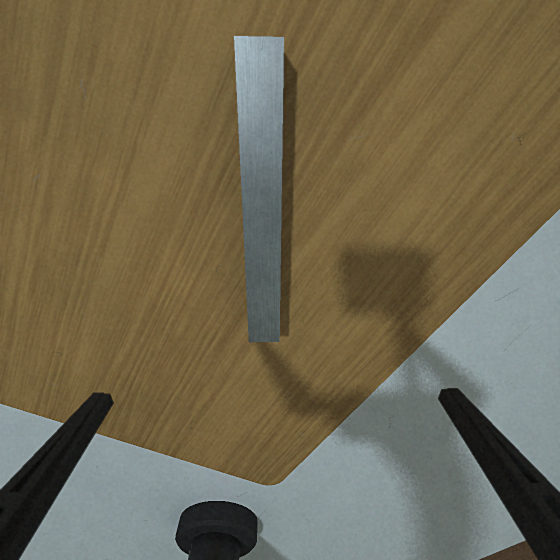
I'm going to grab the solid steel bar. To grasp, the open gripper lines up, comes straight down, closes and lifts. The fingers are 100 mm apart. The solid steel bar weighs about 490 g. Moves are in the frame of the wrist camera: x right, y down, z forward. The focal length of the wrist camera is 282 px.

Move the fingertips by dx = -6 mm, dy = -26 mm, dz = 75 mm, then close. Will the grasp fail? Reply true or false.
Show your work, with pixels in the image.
Open fingertips: (180, 296) and (355, 295)
Their height above the table: 27 mm
Way in: clear.
Between the pads: nothing. They close 8 mm short of it.
Answer: true
